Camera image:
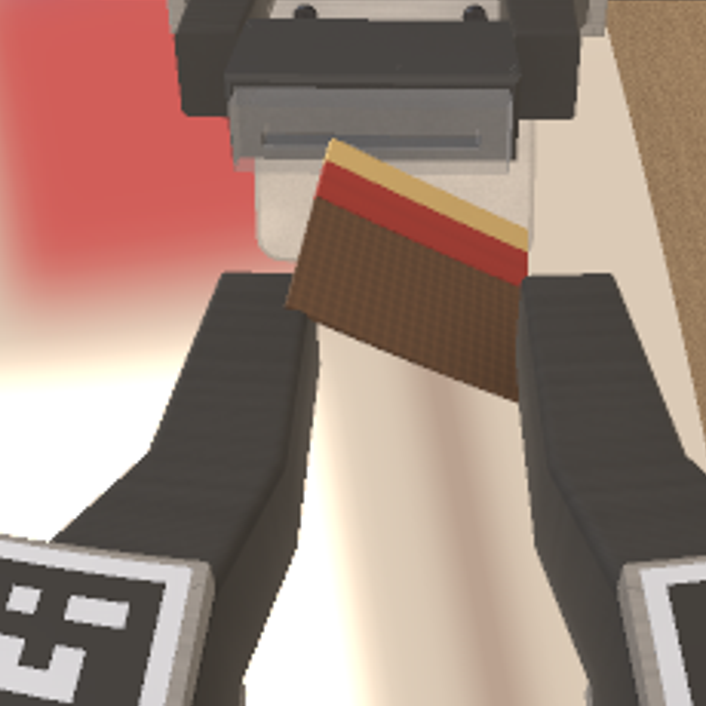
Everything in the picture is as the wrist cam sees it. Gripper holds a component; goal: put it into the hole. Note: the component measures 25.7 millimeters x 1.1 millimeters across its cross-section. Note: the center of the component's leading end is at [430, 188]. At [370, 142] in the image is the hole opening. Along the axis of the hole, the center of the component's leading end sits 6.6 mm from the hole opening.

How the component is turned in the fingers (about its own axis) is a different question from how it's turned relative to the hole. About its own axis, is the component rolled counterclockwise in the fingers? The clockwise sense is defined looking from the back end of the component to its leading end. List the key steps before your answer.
Across its leading end, its midline runs from [330, 141] to [524, 231]
Square in the fingers, that would run from [320, 181] to [541, 193]
So it's rolled about 28° clockwise
Final answer: no
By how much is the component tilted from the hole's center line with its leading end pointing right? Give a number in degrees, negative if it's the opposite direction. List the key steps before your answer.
Leading end at [430, 188]
20 mm back along its center line: [414, 316]
If it were straight, that would be at [431, 300]
The difference has a component of 16.5 px left
At about 10.22 px/mm, that's 16.5 / 10.22 = 1.6 mm
Its back end leans asin(1.6 / 20) = 5° that way, so its leading end points right
Final answer: +5
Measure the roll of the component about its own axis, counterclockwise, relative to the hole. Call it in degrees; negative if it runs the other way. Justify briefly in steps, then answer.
Across its leading end, its midline runs from [330, 141] to [524, 231]
Matched to the hole, that would run from [320, 181] to [541, 193]
So it's rolled about 28° clockwise
Final answer: -28
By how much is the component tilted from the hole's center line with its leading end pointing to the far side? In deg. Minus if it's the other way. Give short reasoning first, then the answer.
Leading end at [430, 188]
20 mm back along its center line: [414, 316]
If it were straight, that would be at [431, 300]
The difference has a component of 17.4 px to the far side
At about 7.57 px/mm, that's 17.4 / 7.57 = 2.3 mm
Its back end leans asin(2.3 / 20) = 7° that way, so its leading end points to the near side
Final answer: -7
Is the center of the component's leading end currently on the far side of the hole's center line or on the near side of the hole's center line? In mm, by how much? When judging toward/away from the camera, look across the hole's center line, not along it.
2.0 mm to the far side
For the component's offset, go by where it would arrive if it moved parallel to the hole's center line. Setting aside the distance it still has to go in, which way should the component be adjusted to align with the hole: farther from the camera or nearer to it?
Nearer
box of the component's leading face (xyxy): [328, 137, 527, 234]
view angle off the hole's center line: 31°
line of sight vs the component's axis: 40°
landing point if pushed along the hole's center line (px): [429, 158]
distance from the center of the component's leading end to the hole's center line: 7.5 mm
